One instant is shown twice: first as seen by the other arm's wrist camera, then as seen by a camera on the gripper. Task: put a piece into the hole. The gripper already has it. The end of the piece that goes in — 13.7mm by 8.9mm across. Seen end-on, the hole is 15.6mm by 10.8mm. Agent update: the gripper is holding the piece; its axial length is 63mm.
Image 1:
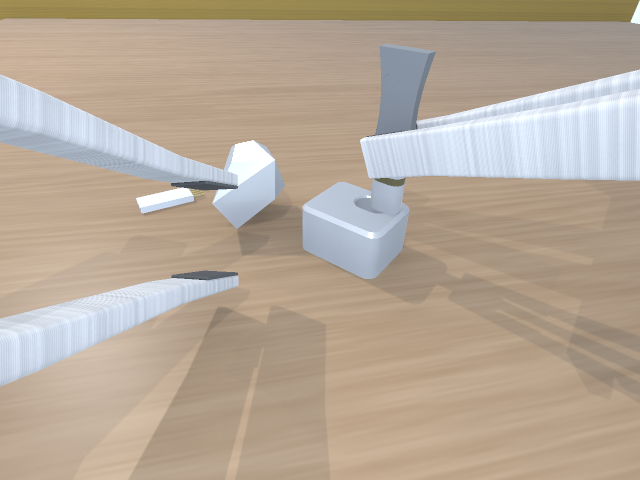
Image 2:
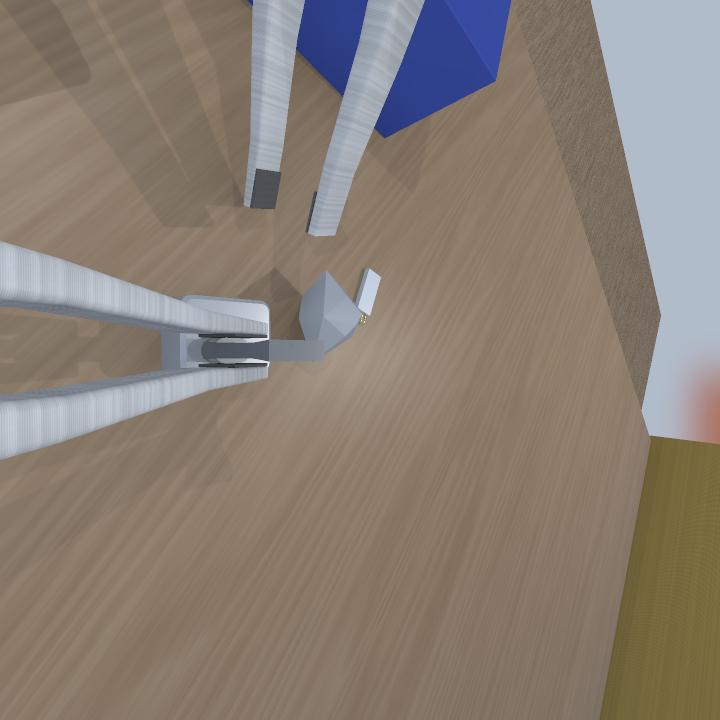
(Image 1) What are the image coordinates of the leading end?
(384, 207)

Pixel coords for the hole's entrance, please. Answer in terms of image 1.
(372, 204)

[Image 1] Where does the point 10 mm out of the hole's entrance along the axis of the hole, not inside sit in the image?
(374, 183)

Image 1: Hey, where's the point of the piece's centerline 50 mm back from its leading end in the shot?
(401, 88)

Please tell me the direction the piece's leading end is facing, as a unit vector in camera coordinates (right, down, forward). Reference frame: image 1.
[-0.03, 0.81, 0.58]

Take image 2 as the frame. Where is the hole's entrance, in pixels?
(218, 348)

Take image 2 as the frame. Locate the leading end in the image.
(204, 350)

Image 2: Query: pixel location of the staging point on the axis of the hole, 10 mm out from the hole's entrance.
(229, 348)

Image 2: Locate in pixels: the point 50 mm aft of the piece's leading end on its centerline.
(272, 350)

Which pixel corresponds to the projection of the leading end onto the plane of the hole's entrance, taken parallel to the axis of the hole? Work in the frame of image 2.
(204, 350)

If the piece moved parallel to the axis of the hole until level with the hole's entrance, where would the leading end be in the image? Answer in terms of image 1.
(384, 207)

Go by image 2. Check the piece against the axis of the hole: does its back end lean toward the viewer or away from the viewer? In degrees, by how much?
0.0°

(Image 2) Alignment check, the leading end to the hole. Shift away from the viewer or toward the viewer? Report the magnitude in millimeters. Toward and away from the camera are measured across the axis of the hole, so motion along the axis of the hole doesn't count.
Away, 6 mm
